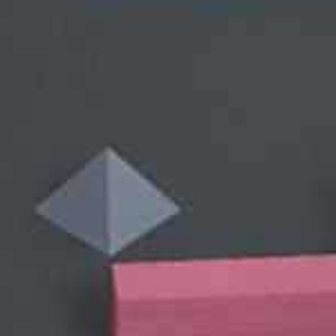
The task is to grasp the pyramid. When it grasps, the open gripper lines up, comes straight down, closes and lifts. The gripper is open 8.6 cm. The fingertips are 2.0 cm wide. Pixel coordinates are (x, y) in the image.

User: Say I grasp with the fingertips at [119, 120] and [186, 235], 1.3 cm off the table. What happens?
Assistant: It slips out of the fingers as they lift.
